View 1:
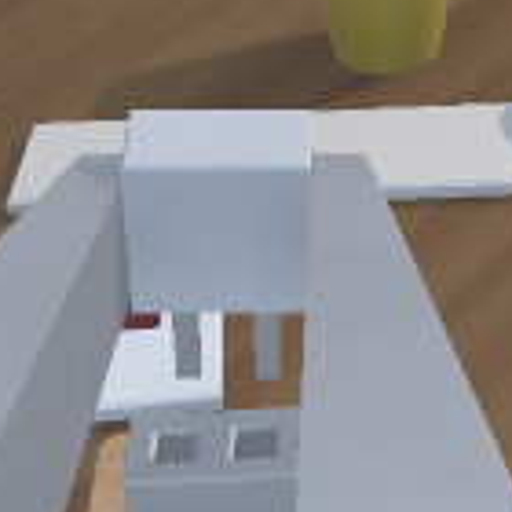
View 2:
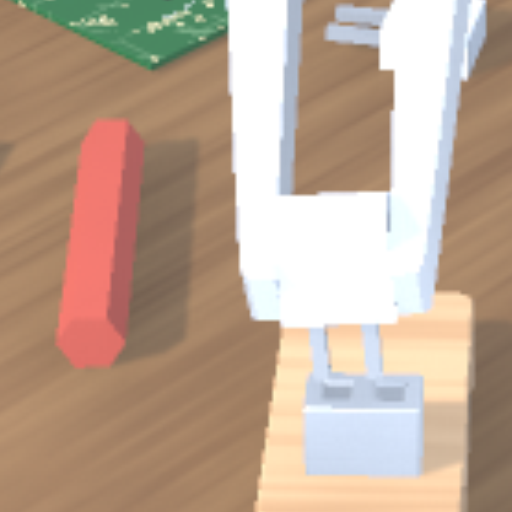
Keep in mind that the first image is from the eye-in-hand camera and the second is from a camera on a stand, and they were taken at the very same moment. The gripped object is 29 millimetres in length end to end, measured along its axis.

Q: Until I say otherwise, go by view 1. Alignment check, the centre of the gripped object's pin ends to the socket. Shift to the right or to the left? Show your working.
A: Leading end at (228, 370), socket at (214, 442)
Gap along the axis ≈ 5.8 mm
Pushed straight in, it lands at (235, 413)
Its miss has a component of 25.1 px to the right
Scale that way ≈ 9.86 px/mm
Offset = 25.1 / 9.86 = 2.5 mm
Final answer: left
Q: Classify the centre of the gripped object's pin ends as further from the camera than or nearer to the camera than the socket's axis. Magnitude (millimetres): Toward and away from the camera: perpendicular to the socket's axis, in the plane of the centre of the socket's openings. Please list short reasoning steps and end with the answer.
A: View 1: leading end at (228, 370), socket at (214, 442)
View 2: leading end at (349, 375), socket at (363, 390)
Let g be the gap along the axis, d the offset away from view 1's camera, and s the offset to the right in view 1
s ≈ 2.5 mm
In view 1 it looks 6.8 mm out along the axis: 0.73 g + 0.68 d - 0.01 s = 6.8
In view 2 it looks 2.4 mm out along the axis: 0.81 g - 0.58 d - 0.05 s = 2.4
Solving: g = 5.8 mm, d = 3.8 mm
Final answer: further, 3.8 mm
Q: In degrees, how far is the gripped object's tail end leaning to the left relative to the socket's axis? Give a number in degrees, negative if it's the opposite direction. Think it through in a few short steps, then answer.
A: Leading end at (228, 370)
20 mm back along its center line: (221, 216)
If it were straight, that would be at (205, 210)
The difference has a component of 15.0 px to the right
At about 10.61 px/mm, that's 15.0 / 10.61 = 1.4 mm
Its tail end leans asin(1.4 / 20) = 4° that way, so its leading end points to the left
Final answer: -4
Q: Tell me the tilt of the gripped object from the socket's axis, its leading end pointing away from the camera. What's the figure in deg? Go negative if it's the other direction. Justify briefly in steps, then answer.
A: Leading end at (228, 370)
20 mm back along its center line: (221, 216)
If it were straight, that would be at (205, 210)
The difference has a component of 8.0 px nearer to the camera
At about 6.18 px/mm, that's 8.0 / 6.18 = 1.3 mm
Its tail end leans asin(1.3 / 20) = 4° that way, so its leading end points further from the camera
Final answer: 4
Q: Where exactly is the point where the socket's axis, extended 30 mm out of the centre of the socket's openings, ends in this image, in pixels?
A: (176, 201)
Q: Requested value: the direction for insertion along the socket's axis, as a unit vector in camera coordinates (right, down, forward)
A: [0.08, 0.85, 0.52]
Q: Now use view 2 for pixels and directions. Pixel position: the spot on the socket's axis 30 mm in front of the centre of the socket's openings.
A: (361, 227)
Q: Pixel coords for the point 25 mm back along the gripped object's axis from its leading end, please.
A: (333, 233)
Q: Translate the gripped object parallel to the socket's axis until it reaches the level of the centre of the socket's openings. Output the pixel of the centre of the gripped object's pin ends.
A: (349, 406)
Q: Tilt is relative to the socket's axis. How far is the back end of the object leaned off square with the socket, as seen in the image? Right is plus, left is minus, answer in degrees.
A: -4°
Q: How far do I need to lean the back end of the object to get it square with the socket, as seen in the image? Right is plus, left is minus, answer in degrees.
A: 4°
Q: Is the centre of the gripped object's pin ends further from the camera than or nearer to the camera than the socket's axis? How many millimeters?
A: nearer, 4.0 mm
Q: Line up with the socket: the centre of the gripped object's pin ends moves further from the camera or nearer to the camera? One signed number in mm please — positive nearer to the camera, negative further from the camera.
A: -4.0
